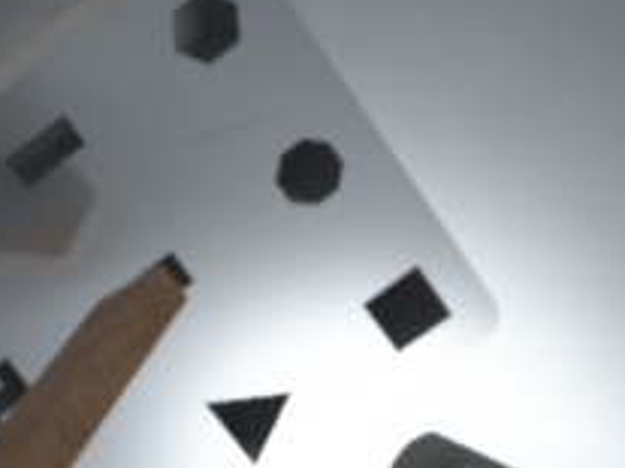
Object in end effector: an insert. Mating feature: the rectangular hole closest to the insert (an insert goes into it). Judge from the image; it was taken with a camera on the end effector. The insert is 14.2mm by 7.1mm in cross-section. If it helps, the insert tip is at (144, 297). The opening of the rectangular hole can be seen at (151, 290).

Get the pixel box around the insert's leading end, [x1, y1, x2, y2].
[105, 266, 184, 326]
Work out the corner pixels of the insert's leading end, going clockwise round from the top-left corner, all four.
(105, 299), (163, 266), (184, 295), (126, 326)
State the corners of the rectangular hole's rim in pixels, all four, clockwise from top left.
(107, 298), (171, 250), (195, 281), (131, 329)
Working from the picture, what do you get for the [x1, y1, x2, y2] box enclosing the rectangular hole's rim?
[107, 250, 195, 329]
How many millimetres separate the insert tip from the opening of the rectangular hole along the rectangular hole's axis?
22.6 mm
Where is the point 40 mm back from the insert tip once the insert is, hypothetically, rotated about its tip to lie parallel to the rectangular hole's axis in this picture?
(190, 362)
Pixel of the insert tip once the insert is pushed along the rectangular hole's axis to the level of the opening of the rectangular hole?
(125, 269)
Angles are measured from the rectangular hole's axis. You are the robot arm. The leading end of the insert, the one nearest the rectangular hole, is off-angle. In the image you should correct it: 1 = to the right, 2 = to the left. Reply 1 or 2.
2
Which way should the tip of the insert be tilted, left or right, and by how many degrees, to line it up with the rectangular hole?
Left, 28 degrees
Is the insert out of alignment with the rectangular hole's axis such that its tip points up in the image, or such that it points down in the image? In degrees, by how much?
up, 17 degrees
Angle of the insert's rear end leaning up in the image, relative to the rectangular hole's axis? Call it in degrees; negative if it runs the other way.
-17
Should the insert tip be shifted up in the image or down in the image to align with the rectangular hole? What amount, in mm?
down, 3.9 mm
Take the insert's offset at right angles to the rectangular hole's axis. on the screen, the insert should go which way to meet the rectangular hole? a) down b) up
a
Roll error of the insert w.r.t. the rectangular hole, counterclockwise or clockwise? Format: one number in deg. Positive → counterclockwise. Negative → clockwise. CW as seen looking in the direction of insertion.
+1
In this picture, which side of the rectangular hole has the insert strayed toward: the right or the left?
It has strayed toward the left.
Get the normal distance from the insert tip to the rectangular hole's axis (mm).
6.3 mm
